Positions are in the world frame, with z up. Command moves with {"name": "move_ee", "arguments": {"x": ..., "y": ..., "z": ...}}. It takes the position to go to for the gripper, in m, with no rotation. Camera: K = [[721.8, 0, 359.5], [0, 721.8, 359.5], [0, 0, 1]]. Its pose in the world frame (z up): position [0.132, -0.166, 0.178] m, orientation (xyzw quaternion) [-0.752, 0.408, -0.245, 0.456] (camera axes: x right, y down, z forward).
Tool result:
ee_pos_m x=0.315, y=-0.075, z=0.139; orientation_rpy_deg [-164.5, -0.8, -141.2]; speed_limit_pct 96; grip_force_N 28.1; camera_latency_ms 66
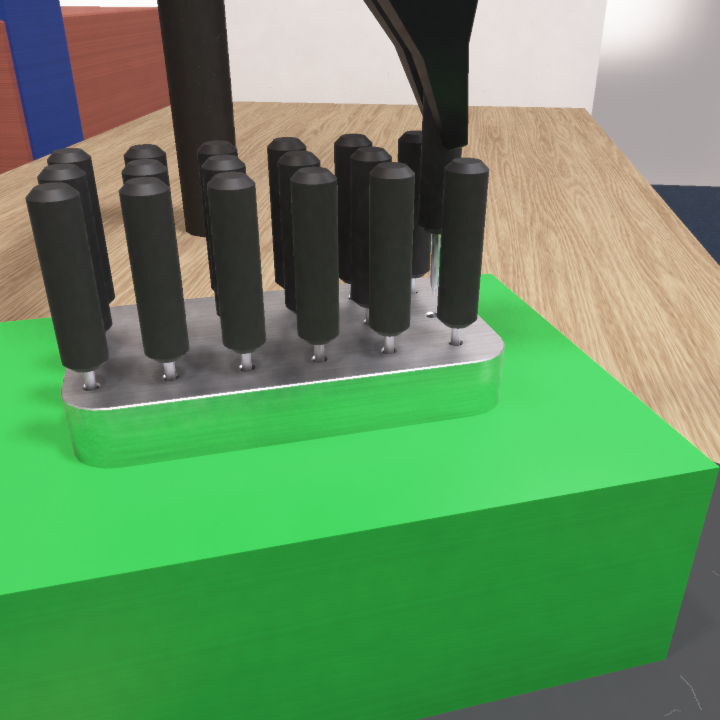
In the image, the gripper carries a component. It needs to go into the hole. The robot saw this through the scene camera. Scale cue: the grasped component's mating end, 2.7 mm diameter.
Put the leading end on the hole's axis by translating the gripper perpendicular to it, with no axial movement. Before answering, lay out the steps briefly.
Now at x=0.315, y=-0.075, z=0.139
Move by x=-0.001, y=0.000, z=0.000
x: 0.315 - 0.001 = 0.314
y: -0.075 + 0.000 = -0.075
z: 0.139 + 0.000 = 0.139
Answer: {"name": "move_ee", "arguments": {"x": 0.314, "y": -0.075, "z": 0.139}}

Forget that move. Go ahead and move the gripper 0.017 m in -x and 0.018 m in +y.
{"name": "move_ee", "arguments": {"x": 0.298, "y": -0.057, "z": 0.139}}

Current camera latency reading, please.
66 ms
